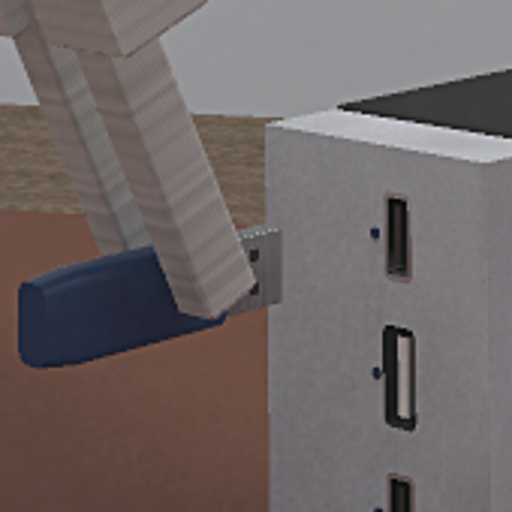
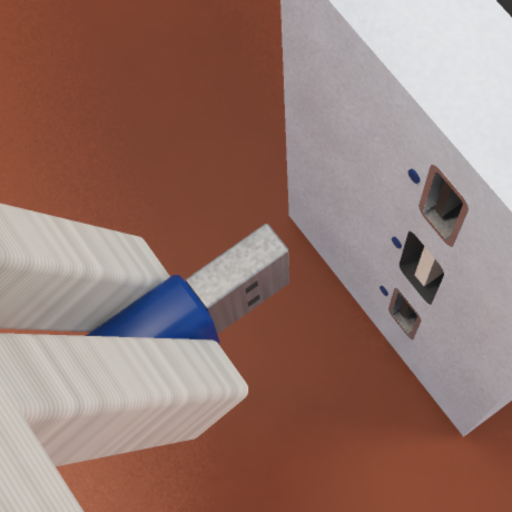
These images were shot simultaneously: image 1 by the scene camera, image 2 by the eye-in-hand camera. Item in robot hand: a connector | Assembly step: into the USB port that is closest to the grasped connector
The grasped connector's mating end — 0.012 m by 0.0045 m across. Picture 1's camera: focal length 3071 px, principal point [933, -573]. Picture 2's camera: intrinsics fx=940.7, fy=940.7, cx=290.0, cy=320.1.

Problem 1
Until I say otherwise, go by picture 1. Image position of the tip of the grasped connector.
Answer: [273, 262]
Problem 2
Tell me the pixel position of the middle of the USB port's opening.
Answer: [397, 237]
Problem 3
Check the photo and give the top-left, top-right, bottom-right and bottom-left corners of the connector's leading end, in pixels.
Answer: [264, 223], [282, 227], [283, 302], [265, 298]
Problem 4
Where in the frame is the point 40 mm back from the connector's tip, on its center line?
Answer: [63, 317]
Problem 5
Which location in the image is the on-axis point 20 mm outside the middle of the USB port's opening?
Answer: [300, 262]
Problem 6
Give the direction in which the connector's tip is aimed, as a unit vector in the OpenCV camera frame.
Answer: [0.62, 0.01, 0.78]
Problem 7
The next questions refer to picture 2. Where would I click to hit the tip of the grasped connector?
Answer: [279, 253]
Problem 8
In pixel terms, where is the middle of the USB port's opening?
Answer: [442, 207]
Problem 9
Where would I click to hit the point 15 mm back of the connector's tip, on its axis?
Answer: [179, 324]
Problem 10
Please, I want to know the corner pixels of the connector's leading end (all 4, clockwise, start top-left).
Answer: [266, 221], [289, 250], [290, 282], [269, 256]
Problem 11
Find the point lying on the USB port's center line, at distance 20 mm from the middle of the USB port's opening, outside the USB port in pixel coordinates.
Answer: [311, 299]
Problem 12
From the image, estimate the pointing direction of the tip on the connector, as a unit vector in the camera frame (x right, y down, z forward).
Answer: [0.80, -0.58, 0.16]
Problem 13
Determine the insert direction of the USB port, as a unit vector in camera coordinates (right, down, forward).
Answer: [0.81, -0.57, 0.16]
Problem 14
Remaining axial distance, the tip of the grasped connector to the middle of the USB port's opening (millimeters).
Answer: 19.5 mm
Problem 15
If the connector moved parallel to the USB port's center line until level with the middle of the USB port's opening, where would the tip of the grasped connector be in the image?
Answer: [403, 167]
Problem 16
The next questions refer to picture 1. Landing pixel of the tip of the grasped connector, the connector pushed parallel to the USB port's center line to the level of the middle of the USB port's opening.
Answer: [367, 238]
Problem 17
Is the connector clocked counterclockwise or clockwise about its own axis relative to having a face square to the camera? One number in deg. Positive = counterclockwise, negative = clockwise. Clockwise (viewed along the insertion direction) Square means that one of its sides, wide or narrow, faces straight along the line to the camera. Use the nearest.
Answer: -17
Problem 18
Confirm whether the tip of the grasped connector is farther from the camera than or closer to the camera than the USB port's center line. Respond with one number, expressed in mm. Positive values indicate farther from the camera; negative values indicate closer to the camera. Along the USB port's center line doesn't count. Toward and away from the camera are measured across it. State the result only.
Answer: +7.5
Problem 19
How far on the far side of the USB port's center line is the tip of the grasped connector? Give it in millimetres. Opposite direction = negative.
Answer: +7.5
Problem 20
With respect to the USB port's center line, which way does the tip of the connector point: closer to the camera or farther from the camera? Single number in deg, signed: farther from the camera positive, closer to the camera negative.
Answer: +1
